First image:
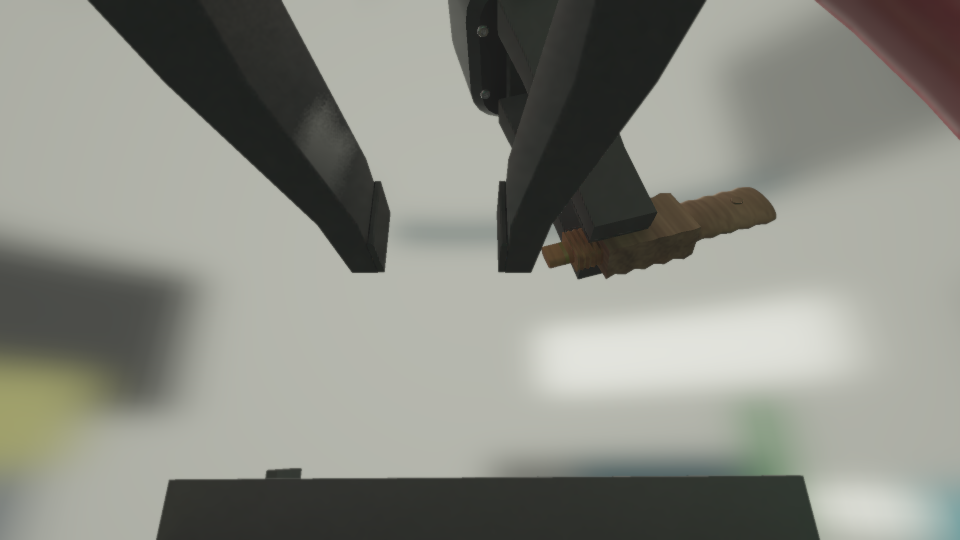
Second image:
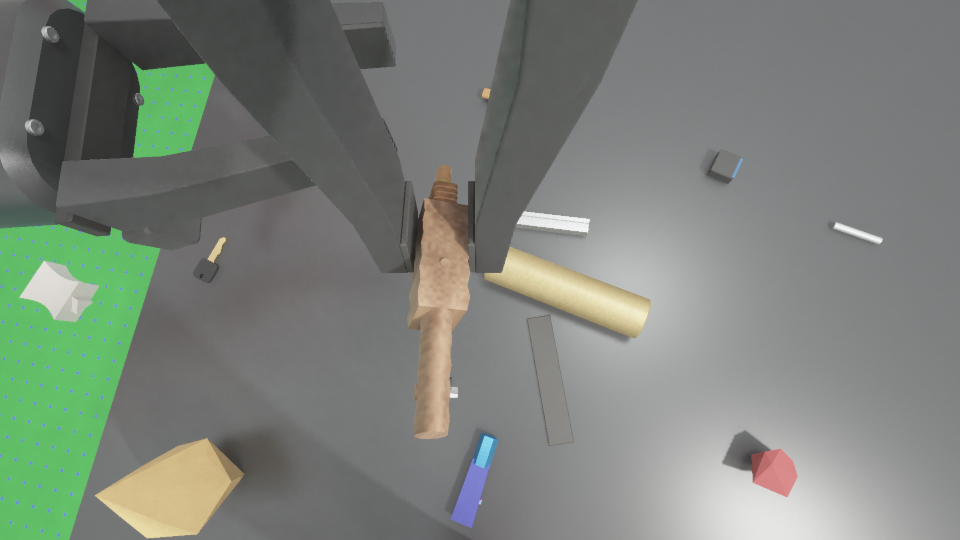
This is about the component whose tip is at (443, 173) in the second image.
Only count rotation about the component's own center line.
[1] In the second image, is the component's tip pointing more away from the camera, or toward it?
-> Away
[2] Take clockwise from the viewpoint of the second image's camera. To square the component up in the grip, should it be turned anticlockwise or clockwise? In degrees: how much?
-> Anticlockwise, 15.0°
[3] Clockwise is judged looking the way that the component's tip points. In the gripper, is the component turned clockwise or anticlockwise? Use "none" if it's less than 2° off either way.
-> Clockwise
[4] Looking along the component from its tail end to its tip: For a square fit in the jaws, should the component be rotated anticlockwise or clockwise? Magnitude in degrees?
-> Anticlockwise, 15.0°
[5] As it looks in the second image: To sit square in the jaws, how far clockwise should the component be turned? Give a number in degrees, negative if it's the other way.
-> -15.0
